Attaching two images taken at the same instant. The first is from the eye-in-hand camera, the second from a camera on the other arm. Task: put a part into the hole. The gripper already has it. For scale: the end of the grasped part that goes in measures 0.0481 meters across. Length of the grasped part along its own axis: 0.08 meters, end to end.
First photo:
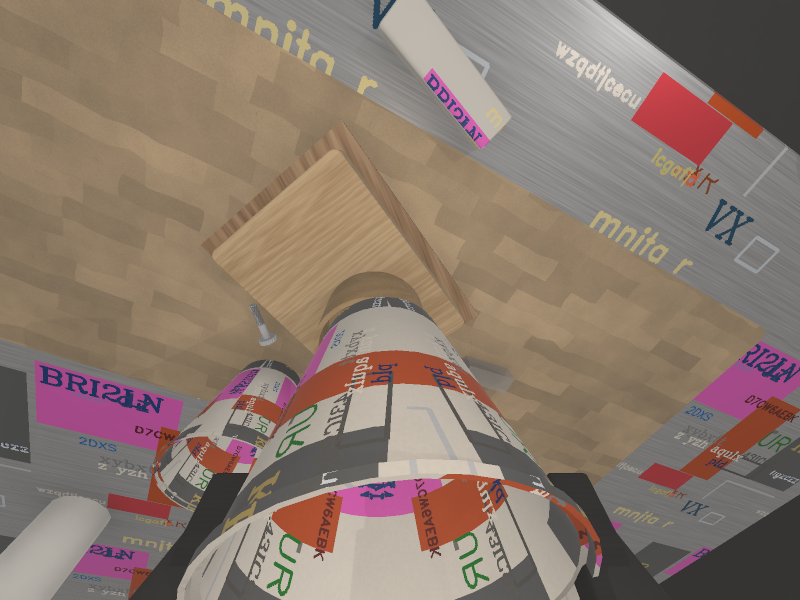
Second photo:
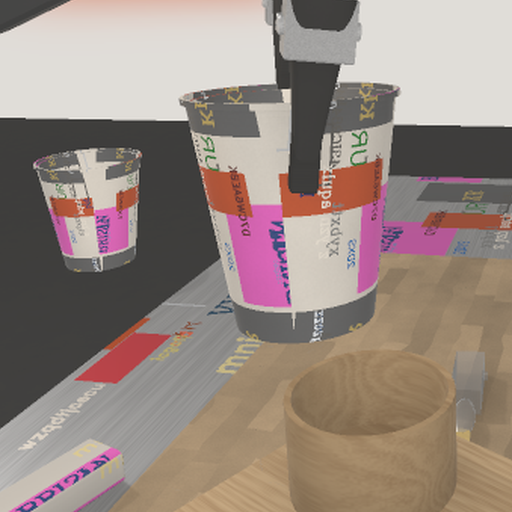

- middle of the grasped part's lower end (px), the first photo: (383, 349)
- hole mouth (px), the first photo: (372, 349)
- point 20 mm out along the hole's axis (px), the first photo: (371, 374)
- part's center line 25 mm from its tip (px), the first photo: (386, 391)
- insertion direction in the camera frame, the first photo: [-0.04, -0.43, 0.90]
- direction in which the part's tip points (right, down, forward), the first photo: [-0.09, -0.43, 0.90]
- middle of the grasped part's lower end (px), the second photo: (306, 314)
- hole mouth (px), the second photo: (370, 390)
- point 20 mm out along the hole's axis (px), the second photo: (368, 339)
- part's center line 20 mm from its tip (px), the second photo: (303, 260)
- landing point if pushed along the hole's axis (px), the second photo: (311, 390)
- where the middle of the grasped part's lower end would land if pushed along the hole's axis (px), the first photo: (384, 315)

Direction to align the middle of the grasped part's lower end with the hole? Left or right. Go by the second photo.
right

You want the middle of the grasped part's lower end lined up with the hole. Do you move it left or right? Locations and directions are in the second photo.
right

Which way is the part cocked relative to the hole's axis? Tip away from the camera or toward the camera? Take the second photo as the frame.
toward

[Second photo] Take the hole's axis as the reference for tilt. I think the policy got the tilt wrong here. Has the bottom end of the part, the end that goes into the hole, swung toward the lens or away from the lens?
toward

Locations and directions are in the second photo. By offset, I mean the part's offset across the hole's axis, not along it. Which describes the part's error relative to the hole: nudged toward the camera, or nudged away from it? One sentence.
It's nudged away from the camera.

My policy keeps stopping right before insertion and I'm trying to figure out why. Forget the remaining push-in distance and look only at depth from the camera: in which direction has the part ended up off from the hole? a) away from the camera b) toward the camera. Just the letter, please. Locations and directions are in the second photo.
a

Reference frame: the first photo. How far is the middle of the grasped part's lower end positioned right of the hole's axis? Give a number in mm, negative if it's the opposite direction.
5.0

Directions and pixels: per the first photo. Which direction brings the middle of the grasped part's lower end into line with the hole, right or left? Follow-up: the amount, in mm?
5.0 mm left
